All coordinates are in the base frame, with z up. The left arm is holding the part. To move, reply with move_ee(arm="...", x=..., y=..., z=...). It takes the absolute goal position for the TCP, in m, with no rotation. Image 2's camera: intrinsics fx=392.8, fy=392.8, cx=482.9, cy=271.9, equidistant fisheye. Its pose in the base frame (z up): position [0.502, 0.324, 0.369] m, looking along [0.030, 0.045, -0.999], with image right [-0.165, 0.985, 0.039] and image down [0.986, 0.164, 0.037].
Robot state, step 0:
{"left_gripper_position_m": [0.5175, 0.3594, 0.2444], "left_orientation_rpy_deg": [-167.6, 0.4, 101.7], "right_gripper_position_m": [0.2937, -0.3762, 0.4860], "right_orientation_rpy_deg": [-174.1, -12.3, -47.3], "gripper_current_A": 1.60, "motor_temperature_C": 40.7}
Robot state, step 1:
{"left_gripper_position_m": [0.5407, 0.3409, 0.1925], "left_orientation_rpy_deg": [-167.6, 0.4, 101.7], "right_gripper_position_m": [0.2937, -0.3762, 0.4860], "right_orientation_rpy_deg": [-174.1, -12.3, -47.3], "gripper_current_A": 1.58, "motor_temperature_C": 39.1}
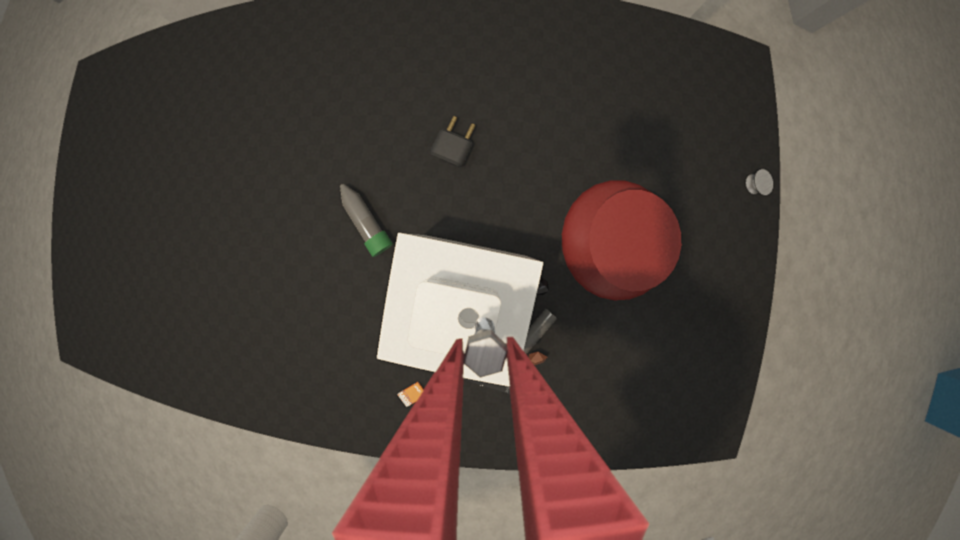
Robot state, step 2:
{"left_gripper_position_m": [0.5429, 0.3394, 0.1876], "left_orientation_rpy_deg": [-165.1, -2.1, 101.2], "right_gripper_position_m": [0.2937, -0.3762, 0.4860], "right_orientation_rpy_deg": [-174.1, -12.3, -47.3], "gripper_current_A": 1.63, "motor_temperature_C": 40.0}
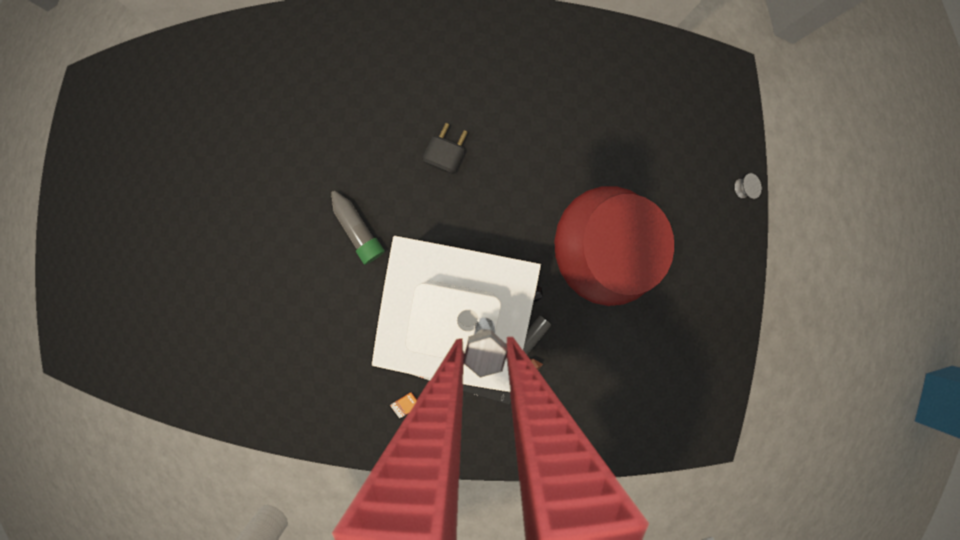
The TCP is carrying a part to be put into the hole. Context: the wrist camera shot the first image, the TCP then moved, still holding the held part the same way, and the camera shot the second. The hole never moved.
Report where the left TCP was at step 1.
[0.5407, 0.3409, 0.1925]
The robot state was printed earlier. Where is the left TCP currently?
[0.5429, 0.3394, 0.1876]
